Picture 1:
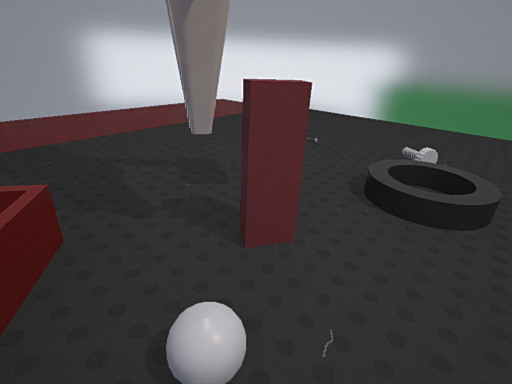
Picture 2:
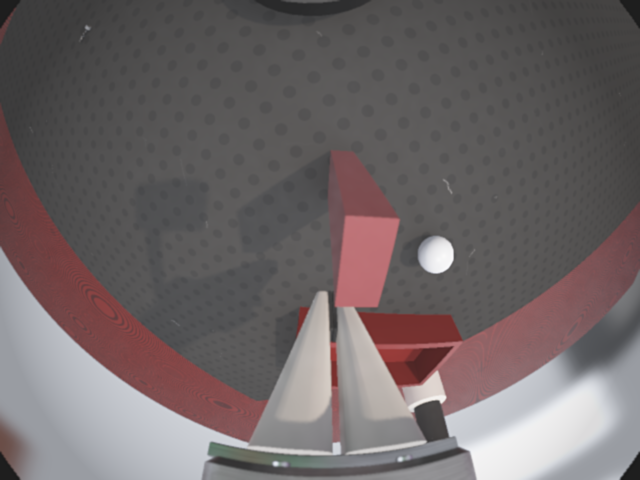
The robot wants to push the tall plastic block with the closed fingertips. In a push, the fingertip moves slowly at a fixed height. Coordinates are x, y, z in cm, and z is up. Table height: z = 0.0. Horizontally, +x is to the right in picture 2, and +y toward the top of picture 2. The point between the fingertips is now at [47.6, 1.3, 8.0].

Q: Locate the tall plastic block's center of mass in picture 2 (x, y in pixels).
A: [347, 203]
